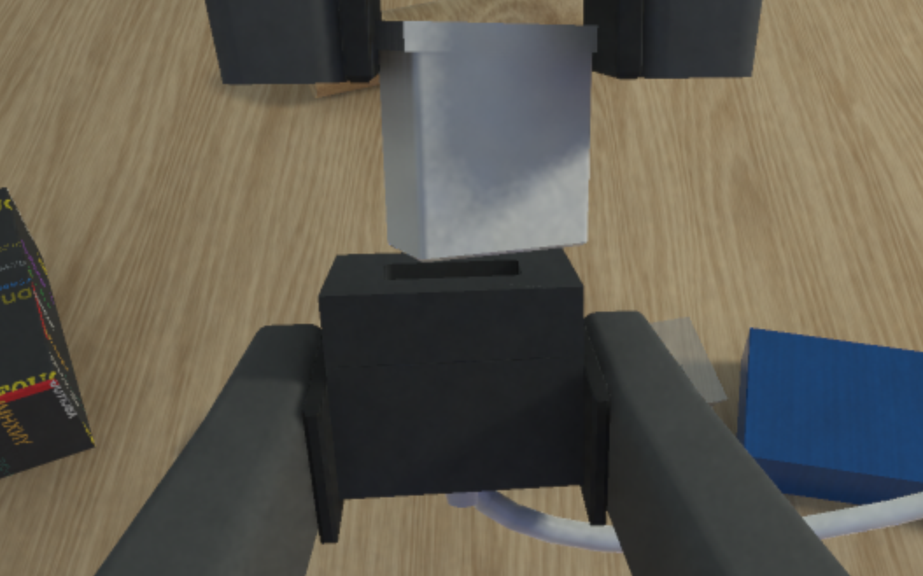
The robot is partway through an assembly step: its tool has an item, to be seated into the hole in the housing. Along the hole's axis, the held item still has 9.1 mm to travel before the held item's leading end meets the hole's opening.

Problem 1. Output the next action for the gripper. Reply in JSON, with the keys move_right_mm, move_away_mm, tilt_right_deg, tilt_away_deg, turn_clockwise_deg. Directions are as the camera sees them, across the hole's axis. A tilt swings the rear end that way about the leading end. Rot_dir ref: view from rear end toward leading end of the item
{"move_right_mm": -3.7, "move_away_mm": 30.4, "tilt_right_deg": -2, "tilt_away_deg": 0, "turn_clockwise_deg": 24}
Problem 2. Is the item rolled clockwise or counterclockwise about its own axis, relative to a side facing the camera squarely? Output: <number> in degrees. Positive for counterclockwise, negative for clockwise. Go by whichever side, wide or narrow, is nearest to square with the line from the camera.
+26.9
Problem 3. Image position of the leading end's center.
(488, 245)
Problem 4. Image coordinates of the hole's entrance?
(451, 269)
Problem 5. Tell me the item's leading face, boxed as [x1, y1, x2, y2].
[385, 229, 590, 263]
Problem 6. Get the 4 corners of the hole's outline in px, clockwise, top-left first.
(384, 264), (517, 259), (522, 275), (380, 280)
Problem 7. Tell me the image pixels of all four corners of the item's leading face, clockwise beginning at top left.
(385, 245), (546, 229), (590, 245), (421, 263)
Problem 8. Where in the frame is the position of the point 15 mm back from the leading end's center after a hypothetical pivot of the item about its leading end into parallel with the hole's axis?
(481, 54)
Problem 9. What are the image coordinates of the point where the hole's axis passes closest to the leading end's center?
(447, 190)
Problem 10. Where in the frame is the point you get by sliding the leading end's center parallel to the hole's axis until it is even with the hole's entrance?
(492, 348)
